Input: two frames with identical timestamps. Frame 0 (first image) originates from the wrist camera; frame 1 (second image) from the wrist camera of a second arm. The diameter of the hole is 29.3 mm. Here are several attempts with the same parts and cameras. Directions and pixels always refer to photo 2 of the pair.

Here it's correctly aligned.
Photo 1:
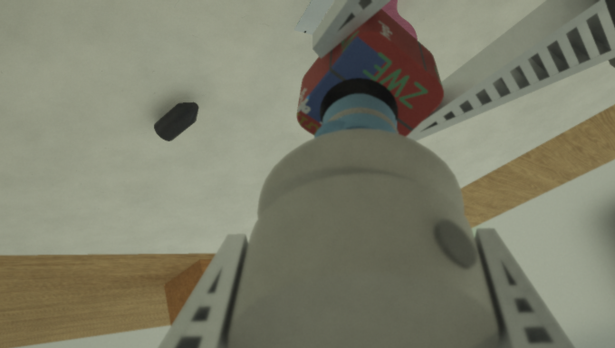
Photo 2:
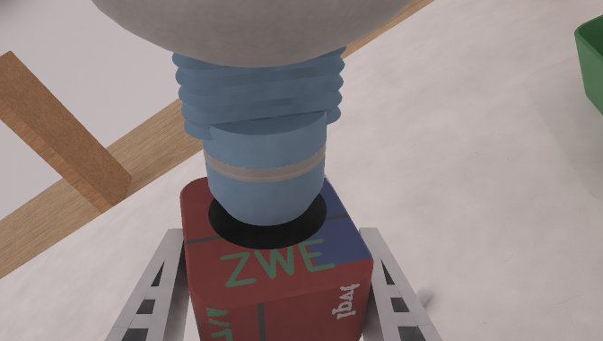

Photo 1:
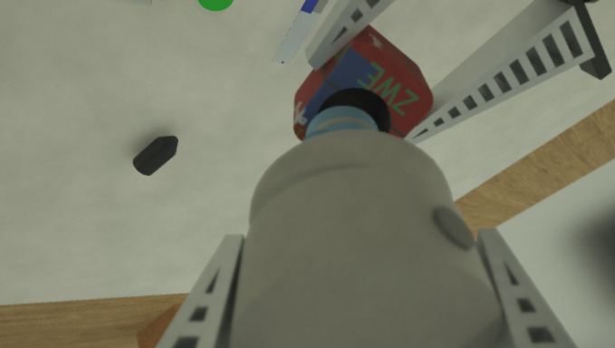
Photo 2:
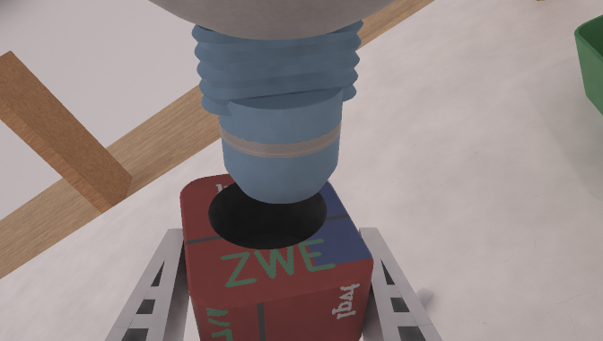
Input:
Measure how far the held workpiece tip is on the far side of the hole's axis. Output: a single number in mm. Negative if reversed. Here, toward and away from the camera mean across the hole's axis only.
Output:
+3.8
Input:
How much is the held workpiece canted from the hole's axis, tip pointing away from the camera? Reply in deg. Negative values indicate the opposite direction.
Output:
0
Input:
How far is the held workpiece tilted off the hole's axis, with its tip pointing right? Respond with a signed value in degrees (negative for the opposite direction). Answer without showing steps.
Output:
0
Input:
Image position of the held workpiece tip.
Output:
[281, 177]
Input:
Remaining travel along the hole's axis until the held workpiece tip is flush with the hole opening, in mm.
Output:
6.6 mm

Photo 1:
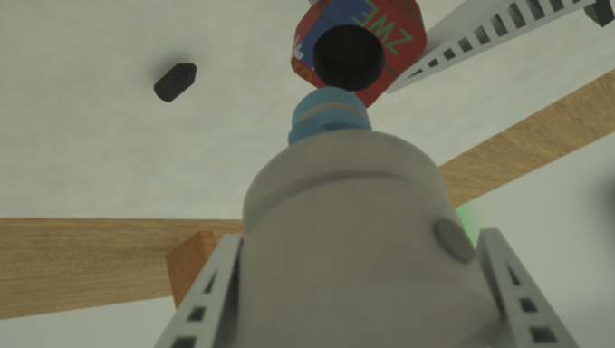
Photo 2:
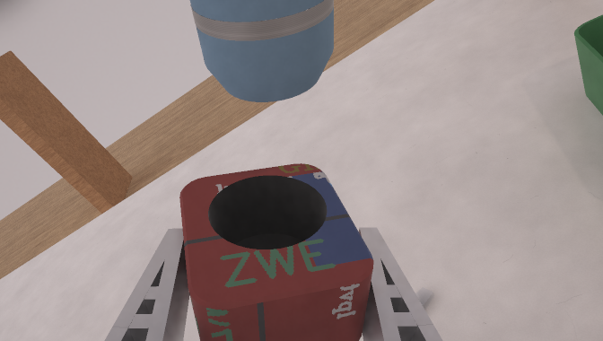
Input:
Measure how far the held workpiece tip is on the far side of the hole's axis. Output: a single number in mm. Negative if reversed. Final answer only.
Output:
+7.7
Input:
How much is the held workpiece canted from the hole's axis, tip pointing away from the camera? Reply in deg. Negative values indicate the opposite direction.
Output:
+6
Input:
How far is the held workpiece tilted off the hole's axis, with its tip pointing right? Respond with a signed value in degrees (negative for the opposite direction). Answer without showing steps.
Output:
+5
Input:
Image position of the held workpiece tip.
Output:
[271, 75]
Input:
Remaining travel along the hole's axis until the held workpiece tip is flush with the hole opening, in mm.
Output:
30.5 mm
